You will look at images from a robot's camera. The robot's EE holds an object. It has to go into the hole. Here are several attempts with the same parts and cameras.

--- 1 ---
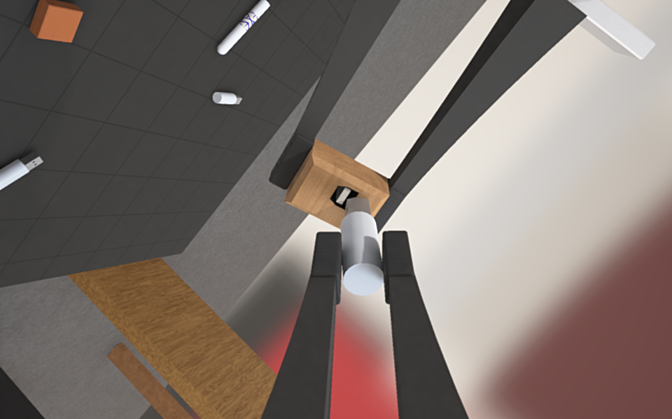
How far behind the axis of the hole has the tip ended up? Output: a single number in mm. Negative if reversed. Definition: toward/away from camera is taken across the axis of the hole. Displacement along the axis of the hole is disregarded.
+3.7
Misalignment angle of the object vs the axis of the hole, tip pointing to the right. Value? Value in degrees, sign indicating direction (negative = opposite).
-3
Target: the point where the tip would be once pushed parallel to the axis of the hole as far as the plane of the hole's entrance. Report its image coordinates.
[356, 206]
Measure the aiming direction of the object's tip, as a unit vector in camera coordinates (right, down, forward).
[-0.03, -0.52, 0.85]

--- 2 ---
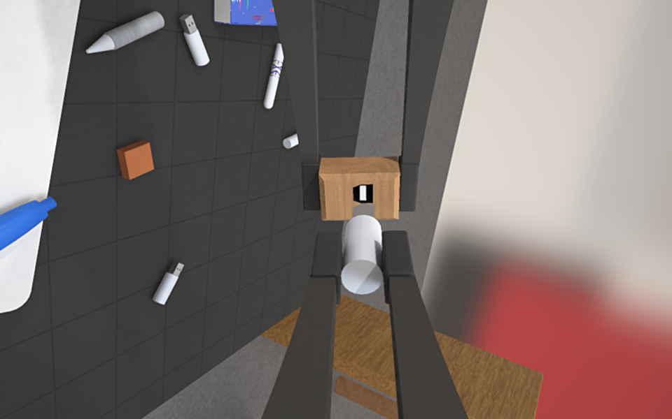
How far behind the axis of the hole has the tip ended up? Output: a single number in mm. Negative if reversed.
-1.7
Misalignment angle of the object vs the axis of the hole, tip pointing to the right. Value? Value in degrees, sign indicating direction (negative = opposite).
+1
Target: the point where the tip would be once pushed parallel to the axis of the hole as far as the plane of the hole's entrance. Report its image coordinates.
[363, 189]
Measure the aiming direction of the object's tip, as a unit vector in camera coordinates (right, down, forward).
[0.05, -0.44, 0.90]
